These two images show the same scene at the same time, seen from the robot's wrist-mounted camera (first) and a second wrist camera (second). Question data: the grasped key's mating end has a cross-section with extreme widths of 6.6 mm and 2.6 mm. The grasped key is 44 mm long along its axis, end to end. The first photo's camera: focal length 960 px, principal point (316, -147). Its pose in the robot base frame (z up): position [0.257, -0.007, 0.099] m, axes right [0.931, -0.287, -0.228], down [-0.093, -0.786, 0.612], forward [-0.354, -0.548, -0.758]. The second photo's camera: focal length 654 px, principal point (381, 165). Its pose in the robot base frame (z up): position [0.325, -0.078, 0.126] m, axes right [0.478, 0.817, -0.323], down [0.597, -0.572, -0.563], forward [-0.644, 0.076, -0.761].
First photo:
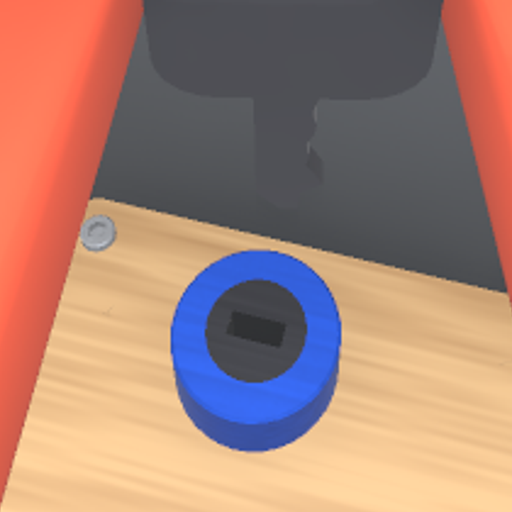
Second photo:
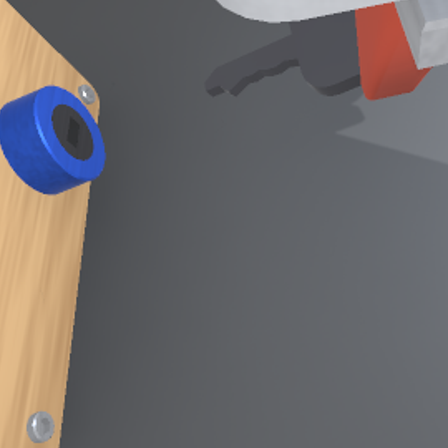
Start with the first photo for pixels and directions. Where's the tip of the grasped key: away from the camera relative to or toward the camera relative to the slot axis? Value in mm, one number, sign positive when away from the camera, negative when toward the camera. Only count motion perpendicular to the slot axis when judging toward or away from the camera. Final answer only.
-1
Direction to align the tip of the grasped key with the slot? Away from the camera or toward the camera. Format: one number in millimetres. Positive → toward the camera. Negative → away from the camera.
-1
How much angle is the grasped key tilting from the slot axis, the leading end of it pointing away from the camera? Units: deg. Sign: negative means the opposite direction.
2
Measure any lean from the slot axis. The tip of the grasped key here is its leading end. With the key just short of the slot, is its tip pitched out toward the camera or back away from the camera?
Back away from the camera
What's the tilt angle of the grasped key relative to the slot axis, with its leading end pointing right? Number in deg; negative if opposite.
0
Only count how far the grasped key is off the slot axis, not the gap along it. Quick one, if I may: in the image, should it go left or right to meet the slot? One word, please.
left
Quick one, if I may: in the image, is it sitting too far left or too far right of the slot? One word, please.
right
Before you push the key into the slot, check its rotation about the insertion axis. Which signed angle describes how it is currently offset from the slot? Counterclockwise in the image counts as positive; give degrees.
+13°
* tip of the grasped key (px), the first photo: (288, 196)
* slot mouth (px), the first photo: (256, 329)
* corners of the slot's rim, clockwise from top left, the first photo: (232, 310), (286, 324), (280, 348), (225, 334)
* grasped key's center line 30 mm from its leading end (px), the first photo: (292, 9)
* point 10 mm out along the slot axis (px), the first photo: (254, 289)
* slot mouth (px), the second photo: (73, 132)
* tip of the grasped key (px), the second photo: (208, 90)
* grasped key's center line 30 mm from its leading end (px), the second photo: (345, 29)
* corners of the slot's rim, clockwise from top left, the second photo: (70, 116), (79, 124), (76, 148), (66, 140)
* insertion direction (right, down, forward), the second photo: [-0.93, 0.35, 0.13]
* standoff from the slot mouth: 31 mm
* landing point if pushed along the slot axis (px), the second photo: (71, 146)
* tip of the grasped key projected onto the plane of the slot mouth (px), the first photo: (287, 336)
